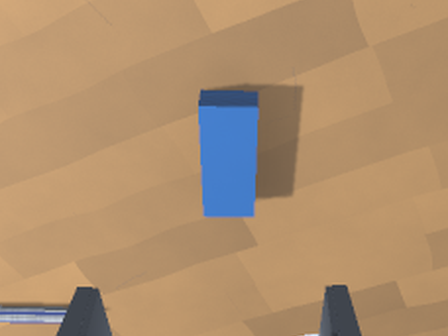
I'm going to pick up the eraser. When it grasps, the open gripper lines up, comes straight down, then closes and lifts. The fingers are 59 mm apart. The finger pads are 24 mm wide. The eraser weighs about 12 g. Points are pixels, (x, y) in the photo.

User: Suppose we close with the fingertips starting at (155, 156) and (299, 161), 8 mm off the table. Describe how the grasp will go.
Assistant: It's held firmly, and lifts cleanly.
